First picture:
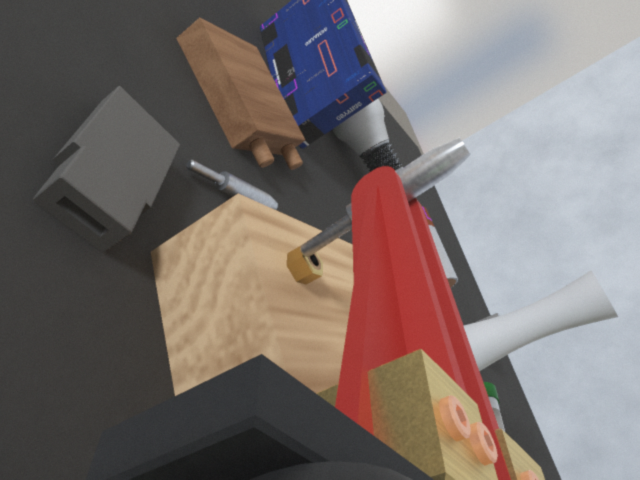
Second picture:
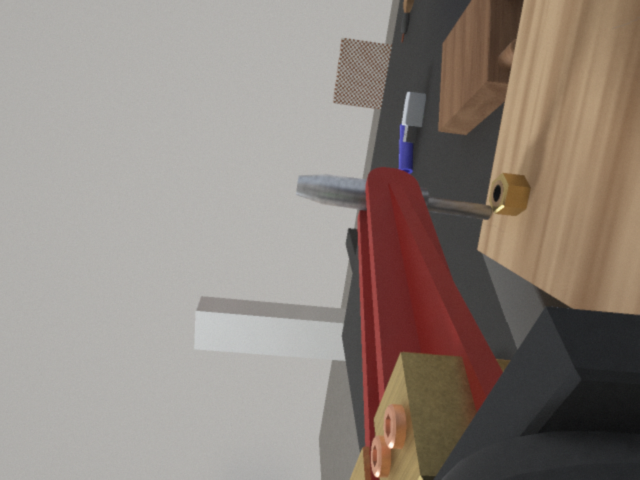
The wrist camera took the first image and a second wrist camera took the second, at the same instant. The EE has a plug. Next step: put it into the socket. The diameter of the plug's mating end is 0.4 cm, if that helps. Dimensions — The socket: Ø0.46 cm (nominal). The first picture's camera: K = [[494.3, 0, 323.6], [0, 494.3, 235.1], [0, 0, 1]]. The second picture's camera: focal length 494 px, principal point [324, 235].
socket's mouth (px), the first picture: [314, 259]
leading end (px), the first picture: [303, 252]
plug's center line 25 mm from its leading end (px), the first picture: [376, 204]
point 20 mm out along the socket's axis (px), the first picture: [371, 227]
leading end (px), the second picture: [490, 213]
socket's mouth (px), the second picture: [497, 193]
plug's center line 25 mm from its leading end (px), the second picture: [398, 199]
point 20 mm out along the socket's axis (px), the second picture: [423, 184]
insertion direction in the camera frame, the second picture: [0.99, 0.10, 0.10]
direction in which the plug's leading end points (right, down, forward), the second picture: [0.99, 0.14, 0.03]
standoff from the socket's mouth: 0.3 mm
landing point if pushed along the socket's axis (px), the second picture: [491, 213]
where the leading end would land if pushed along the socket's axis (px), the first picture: [302, 252]
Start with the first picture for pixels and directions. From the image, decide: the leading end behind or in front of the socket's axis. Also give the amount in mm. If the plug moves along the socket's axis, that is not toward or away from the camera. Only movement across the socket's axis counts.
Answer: 4.5 mm in front
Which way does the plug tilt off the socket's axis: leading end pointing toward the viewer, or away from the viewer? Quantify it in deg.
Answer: 3° toward
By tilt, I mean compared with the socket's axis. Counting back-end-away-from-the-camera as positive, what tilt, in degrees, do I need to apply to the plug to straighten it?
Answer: -3 degrees
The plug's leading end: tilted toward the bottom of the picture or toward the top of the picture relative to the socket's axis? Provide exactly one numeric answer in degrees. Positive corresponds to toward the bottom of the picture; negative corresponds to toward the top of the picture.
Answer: 3
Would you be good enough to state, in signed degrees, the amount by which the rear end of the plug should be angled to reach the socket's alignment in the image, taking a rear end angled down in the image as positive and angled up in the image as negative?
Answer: +3°
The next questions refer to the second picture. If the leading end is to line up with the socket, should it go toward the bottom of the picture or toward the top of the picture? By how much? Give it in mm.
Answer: 5.4 mm up
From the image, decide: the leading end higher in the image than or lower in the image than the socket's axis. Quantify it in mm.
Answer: 5.4 mm lower
